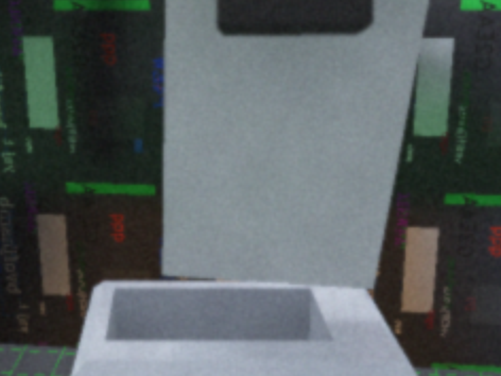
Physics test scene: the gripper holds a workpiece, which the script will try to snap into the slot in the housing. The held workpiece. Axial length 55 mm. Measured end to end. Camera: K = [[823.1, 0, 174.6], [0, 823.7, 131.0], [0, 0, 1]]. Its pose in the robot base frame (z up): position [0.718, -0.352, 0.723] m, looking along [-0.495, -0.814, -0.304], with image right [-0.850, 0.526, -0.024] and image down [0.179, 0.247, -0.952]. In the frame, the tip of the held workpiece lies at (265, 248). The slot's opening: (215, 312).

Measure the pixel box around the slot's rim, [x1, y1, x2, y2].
[104, 287, 333, 341]

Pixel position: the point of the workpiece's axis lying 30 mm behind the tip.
(284, 56)

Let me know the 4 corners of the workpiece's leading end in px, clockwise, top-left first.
(178, 211), (353, 222), (364, 289), (170, 276)

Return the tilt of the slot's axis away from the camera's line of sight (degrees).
66.5°

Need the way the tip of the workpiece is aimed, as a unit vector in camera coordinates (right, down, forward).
[-0.02, 0.85, 0.53]

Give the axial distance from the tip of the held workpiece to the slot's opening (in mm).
9.8 mm

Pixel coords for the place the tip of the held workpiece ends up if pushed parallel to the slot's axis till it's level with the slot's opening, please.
(264, 314)

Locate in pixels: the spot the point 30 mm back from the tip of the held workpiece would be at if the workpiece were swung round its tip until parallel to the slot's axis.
(270, 33)

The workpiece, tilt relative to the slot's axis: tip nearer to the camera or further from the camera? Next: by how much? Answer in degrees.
Further, 21.0°

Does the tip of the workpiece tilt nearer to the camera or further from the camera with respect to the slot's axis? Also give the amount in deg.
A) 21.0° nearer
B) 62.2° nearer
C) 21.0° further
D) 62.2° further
C

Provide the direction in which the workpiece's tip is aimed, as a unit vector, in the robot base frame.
[-0.10, -0.23, -0.97]

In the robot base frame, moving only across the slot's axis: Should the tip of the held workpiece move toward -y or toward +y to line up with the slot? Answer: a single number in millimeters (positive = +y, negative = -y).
-4.1

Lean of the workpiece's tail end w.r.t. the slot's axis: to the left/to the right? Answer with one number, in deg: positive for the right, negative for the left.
2.6

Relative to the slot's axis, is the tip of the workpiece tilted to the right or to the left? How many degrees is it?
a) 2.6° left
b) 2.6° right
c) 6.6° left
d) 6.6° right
a

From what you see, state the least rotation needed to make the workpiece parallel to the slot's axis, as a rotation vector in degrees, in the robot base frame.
[18, -10, 1]

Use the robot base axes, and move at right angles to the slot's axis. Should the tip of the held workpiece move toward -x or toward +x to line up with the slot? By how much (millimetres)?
+x, 5.6 mm

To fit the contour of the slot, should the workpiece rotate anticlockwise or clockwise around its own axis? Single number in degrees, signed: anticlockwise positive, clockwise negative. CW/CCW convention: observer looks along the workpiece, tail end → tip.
4.4

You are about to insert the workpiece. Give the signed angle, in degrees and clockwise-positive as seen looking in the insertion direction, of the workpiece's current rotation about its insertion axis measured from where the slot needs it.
+4.4°

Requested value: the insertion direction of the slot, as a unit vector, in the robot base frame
[0.08, 0.09, -0.99]

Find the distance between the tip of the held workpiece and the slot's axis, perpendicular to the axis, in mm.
6.9 mm
